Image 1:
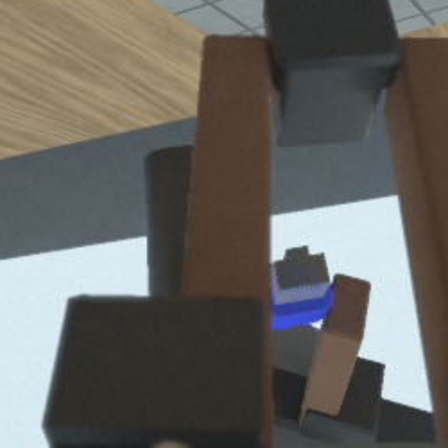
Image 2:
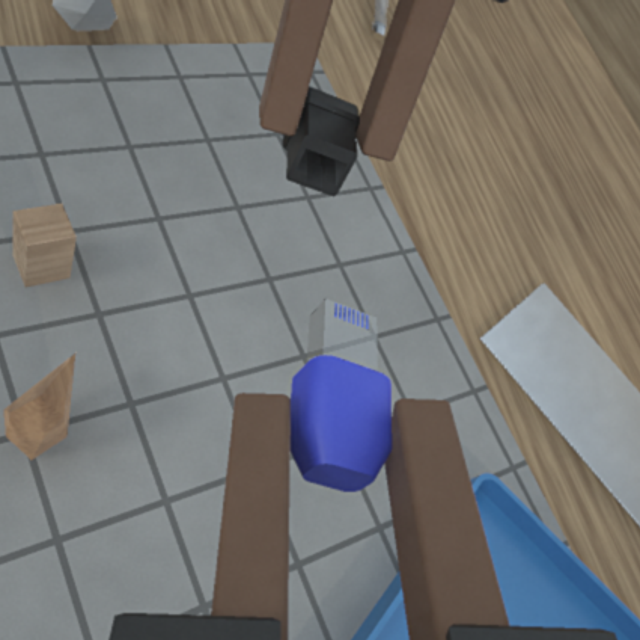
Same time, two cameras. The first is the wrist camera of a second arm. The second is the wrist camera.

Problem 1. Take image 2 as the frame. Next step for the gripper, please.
Swing the held piece's back end 4° to the right and 7° toward the viewer, pivoting on its tip. Roll it 5° anticlockwise, as seen from its back end. Shift the held piece 3.5 mm to the left and 3.4 mm away from the viewer. Then guide it straight in.
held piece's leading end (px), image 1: (302, 271)
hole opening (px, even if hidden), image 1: (316, 106)
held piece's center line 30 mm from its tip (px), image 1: (290, 300)
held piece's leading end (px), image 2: (343, 316)
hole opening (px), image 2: (321, 167)
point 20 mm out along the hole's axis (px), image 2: (322, 212)
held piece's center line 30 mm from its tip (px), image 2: (339, 452)
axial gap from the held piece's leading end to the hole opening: 59.6 mm
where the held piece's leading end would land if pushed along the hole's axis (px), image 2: (334, 154)
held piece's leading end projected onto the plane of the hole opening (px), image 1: (330, 130)

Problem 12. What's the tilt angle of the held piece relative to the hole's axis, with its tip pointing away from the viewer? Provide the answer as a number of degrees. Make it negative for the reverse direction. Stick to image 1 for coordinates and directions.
-8
